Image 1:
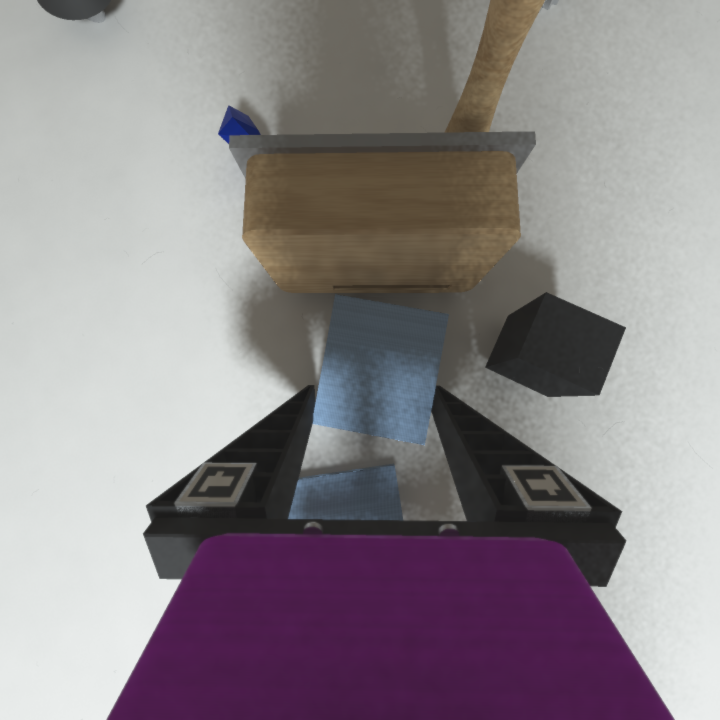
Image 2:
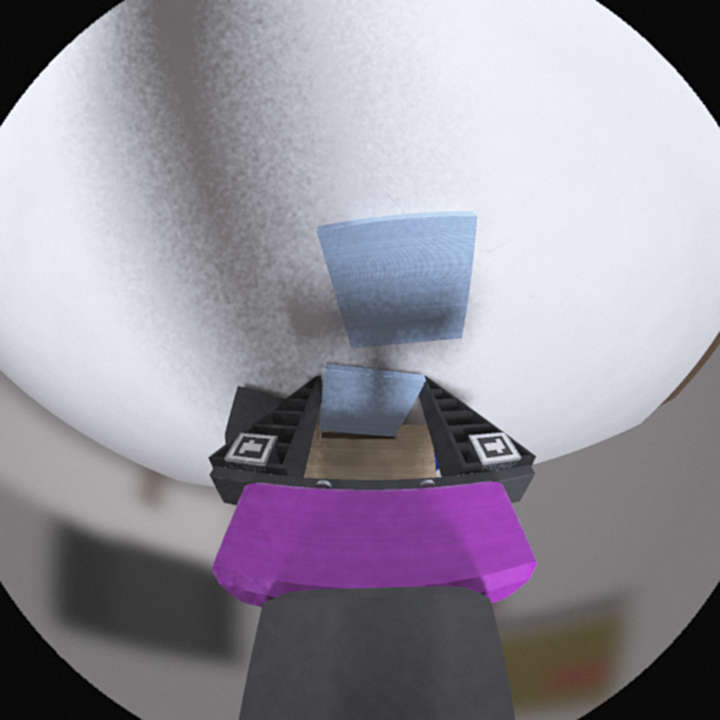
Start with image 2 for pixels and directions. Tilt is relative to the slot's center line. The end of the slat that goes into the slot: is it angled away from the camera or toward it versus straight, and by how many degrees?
Toward the camera, 7°
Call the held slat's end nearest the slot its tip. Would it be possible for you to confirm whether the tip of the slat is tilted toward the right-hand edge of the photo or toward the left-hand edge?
It is tilted toward the left-hand edge.
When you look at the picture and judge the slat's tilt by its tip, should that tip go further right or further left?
The tip should go further right.
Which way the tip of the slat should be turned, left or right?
It should be turned to the right.
